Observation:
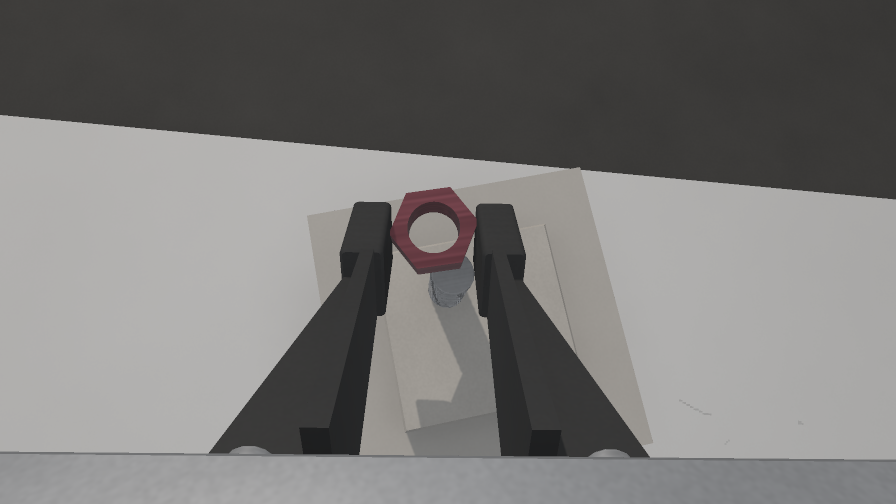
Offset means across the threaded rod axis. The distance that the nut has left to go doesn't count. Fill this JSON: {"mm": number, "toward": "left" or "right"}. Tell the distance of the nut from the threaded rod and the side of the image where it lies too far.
{"mm": 4, "toward": "left"}

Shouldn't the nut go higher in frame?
No

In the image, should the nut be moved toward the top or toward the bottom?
Bottom
